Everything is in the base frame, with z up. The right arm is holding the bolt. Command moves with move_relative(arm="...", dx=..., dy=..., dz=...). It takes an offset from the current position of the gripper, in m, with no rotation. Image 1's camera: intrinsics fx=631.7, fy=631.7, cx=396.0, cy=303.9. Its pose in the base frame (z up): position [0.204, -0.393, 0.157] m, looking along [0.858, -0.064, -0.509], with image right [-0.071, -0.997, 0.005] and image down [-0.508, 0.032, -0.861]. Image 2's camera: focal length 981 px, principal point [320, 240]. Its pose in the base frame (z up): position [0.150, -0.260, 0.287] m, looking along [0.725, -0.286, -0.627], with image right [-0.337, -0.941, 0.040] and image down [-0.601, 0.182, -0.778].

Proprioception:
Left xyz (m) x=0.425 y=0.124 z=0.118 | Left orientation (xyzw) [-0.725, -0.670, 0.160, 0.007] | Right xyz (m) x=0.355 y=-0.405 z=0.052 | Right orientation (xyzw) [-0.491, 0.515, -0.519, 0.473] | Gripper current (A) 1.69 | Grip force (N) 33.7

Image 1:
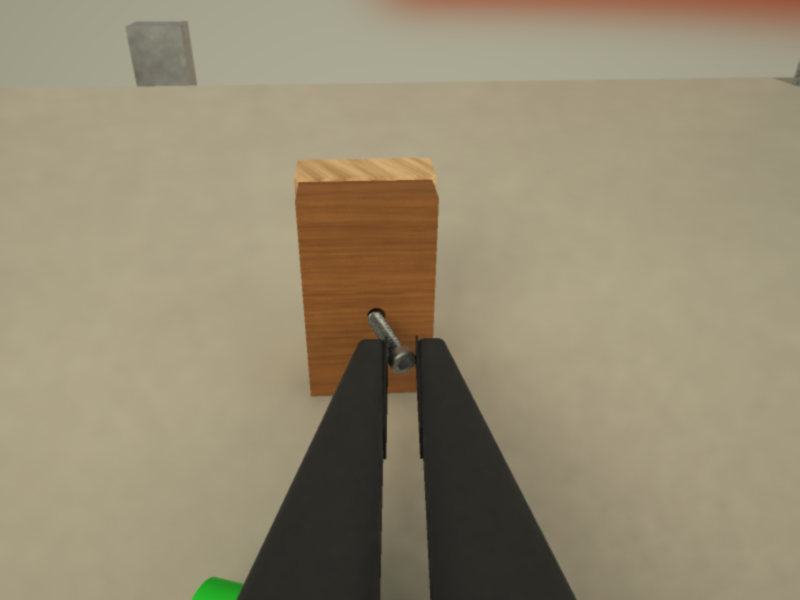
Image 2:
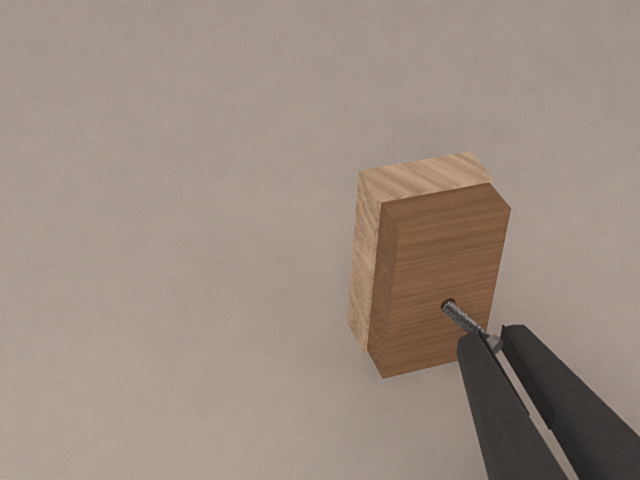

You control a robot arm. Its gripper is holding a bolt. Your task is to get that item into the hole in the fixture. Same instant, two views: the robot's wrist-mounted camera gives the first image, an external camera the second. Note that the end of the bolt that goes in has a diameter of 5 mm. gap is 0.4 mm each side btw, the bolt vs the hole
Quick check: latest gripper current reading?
1.69 A

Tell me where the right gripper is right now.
x=0.355 y=-0.405 z=0.052
